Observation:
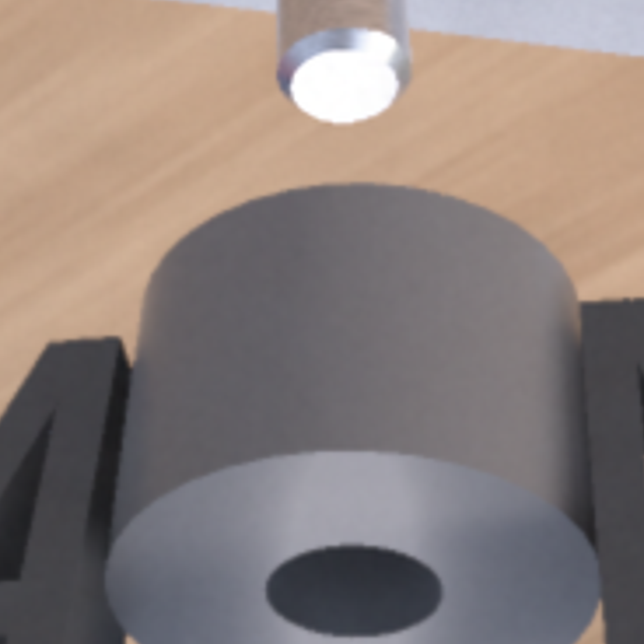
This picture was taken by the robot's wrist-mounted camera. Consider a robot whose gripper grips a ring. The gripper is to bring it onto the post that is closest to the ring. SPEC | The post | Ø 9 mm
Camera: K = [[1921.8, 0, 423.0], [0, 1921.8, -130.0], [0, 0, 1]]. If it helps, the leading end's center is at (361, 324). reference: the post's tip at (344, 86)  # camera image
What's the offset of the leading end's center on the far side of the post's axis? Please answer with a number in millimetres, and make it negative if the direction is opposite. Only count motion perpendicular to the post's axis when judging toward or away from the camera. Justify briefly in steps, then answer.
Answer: Leading end at (361, 324), post at (344, 86)
Gap along the axis ≈ 15.9 mm
Pushed straight on, it lands at (354, 125)
Its miss has a component of 38.9 px farther from the camera
Scale that way ≈ 9.79 px/mm
Offset = 38.9 / 9.79 = 4.0 mm
Answer: 4.0

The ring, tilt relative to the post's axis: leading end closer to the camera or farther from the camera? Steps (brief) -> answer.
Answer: Leading end at (361, 324)
10 mm back along its center line: (357, 467)
If it were straight, that would be at (366, 470)
The difference has a component of 3.7 px closer to the camera
At about 9.16 px/mm, that's 3.7 / 9.16 = 0.4 mm
Its back end leans asin(0.4 / 10) = 2° that way, so its leading end points farther from the camera
Answer: farther

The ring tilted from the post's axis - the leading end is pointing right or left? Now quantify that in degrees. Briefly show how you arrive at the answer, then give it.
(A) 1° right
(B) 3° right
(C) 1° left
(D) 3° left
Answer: Leading end at (361, 324)
10 mm back along its center line: (357, 467)
If it were straight, that would be at (366, 470)
The difference has a component of 9.1 px left
At about 17.34 px/mm, that's 9.1 / 17.34 = 0.5 mm
Its back end leans asin(0.5 / 10) = 3° that way, so its leading end points right
Answer: B
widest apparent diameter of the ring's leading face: 438 px
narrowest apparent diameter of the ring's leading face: 268 px
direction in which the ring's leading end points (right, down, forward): [0.00, -0.64, 0.77]
